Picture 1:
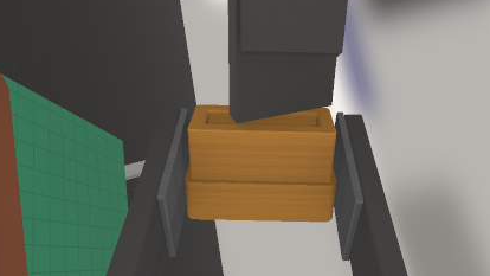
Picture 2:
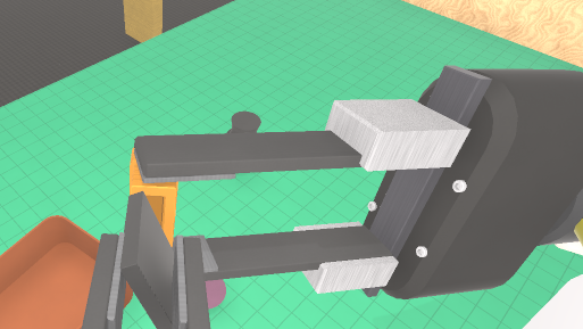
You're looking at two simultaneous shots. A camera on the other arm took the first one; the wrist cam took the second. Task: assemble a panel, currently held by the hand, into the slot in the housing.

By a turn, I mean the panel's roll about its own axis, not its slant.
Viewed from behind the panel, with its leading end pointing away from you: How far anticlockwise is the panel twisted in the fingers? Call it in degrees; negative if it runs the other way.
25
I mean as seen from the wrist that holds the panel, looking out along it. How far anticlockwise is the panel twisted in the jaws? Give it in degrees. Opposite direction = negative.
25
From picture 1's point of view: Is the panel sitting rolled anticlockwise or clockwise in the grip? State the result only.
anticlockwise
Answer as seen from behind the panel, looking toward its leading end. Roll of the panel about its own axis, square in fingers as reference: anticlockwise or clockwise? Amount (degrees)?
25 degrees anticlockwise
